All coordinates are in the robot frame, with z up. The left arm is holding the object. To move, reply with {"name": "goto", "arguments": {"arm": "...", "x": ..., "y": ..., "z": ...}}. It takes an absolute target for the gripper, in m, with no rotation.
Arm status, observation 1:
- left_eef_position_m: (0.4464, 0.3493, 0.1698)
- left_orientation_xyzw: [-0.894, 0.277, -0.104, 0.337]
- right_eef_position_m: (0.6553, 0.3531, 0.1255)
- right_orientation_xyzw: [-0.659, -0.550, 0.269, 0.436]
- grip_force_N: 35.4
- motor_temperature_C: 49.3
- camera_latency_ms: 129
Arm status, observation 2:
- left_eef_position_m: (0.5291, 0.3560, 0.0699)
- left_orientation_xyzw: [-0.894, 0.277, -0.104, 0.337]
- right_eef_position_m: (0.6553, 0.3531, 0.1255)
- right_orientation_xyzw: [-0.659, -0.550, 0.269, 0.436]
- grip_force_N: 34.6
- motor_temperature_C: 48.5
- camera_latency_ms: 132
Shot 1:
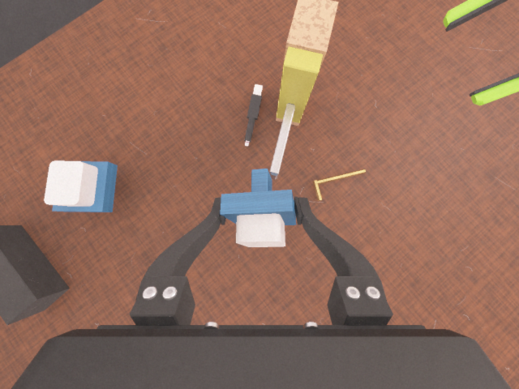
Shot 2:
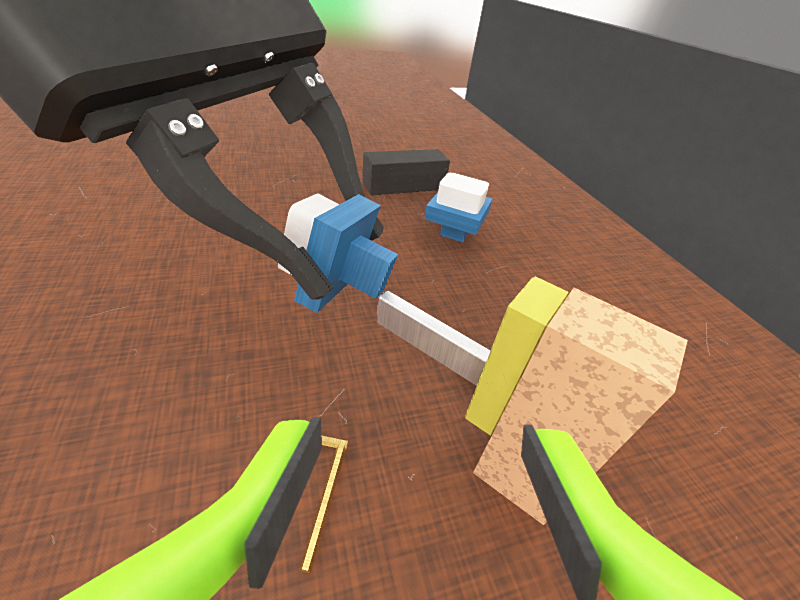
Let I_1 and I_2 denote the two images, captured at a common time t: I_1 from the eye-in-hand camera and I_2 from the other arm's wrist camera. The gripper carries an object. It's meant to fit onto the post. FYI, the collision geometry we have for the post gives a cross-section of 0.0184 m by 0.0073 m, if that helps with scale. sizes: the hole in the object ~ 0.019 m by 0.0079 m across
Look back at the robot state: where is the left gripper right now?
(0.5291, 0.3560, 0.0699)

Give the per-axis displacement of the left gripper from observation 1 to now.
(0.0827, 0.0067, -0.0999)
